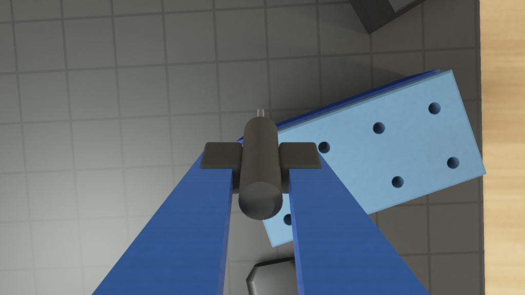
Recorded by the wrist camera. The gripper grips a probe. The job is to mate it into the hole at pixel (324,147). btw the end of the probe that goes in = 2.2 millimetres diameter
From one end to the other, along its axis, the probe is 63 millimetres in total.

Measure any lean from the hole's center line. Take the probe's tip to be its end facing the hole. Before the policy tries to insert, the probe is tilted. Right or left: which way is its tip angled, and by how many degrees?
Left, 2 degrees
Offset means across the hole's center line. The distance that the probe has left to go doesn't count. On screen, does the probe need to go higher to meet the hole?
No
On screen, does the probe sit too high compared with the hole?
Yes
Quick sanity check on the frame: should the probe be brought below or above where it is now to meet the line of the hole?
Below
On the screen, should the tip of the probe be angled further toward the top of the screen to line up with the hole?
No
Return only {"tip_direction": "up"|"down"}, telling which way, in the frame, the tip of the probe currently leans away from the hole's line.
{"tip_direction": "up"}
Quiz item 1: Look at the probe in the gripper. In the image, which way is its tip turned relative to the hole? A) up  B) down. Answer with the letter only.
A
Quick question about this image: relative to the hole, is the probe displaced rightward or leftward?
It's displaced leftward.
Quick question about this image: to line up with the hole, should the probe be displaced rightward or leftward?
It should be displaced rightward.
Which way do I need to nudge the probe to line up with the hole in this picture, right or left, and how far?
Right, 22.3 mm
